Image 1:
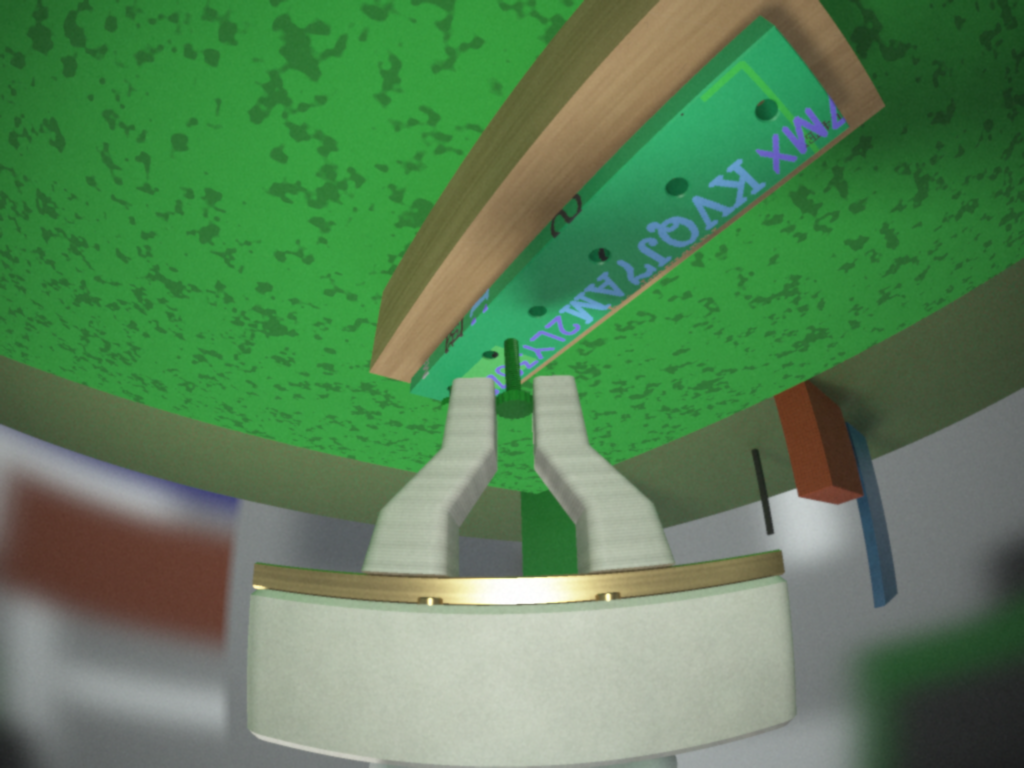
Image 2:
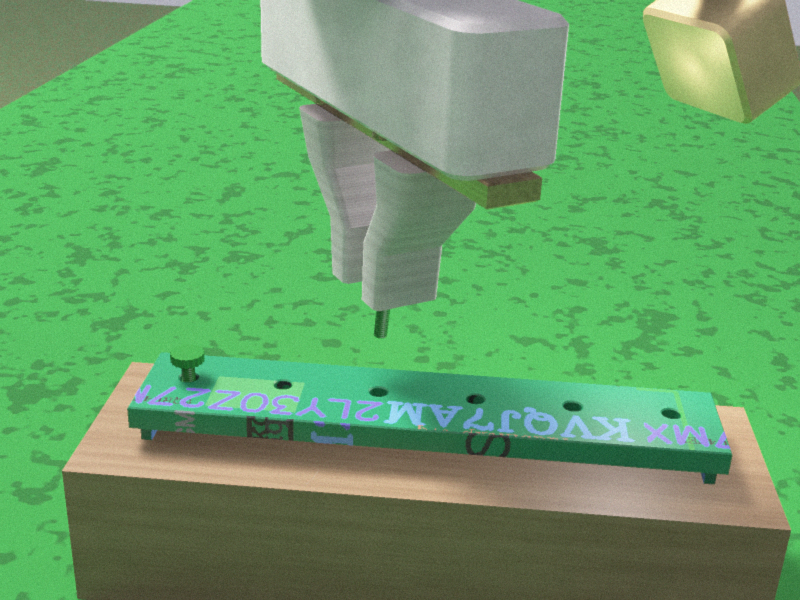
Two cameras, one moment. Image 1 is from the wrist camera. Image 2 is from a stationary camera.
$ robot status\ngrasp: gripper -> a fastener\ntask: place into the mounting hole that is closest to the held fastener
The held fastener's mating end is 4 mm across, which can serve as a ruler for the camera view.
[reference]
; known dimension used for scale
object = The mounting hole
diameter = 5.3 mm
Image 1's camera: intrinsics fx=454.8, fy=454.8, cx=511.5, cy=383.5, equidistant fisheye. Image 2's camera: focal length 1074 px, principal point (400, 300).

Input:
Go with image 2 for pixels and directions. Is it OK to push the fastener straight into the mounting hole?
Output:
No. Tilt the fastener's tail end 4° left, pivoting on its tip. Move the fastener 9.0 mm to the near side. Then guide it straight in.
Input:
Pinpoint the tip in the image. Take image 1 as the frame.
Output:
(511, 342)
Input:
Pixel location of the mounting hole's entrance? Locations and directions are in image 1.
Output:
(538, 312)
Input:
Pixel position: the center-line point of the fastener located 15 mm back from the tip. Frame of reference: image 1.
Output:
(513, 390)
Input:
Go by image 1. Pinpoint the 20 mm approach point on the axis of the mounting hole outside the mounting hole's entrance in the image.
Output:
(541, 372)
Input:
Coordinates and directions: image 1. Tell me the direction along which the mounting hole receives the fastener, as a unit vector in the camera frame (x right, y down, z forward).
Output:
[-0.02, -0.88, 0.48]
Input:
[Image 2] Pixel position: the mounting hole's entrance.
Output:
(378, 391)
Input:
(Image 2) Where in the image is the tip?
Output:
(380, 335)
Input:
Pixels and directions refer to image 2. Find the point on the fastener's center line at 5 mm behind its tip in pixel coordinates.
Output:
(382, 320)
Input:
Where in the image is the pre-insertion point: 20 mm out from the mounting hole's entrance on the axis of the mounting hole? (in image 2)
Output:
(380, 328)
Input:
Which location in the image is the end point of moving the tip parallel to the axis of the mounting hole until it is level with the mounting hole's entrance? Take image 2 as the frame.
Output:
(379, 375)
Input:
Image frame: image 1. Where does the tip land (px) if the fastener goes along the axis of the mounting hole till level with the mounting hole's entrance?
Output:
(510, 303)
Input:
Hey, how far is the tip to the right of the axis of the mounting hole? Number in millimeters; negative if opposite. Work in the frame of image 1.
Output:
-7.8
